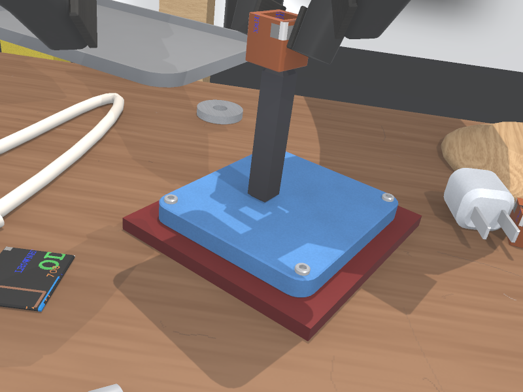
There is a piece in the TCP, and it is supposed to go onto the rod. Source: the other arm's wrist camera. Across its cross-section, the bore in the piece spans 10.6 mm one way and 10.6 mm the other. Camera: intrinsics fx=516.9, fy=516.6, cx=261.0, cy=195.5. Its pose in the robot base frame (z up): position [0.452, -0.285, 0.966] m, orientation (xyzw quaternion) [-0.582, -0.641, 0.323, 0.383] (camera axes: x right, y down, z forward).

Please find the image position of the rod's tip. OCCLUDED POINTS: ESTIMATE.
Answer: (280, 67)

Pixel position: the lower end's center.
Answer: (276, 63)

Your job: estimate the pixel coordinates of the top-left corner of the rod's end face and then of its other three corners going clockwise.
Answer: (268, 66), (278, 63), (292, 68), (282, 71)

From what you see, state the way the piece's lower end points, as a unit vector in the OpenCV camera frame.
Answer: [-0.10, 0.86, 0.49]

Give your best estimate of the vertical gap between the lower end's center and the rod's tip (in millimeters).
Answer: 2.3

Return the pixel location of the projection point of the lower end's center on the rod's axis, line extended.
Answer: (281, 61)

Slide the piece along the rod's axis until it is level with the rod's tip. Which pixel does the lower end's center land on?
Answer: (275, 69)

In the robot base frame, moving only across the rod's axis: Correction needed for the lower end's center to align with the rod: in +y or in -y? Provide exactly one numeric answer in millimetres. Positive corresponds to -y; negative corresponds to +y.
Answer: -1.9

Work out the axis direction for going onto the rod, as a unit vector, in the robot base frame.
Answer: [0.00, 0.00, -1.00]

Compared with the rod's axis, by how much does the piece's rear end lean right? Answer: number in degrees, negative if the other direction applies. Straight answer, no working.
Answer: -1

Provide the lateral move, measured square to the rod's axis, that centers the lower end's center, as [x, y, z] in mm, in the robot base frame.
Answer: [-3.3, 1.9, 0.0]

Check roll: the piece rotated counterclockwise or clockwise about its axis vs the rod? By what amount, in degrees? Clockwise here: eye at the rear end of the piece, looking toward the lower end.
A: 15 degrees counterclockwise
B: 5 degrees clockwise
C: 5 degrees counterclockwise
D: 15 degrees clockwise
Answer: B

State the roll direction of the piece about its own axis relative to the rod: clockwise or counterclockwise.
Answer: clockwise

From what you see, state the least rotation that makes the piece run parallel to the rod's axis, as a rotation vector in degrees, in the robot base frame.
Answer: [-1, 0, 0]
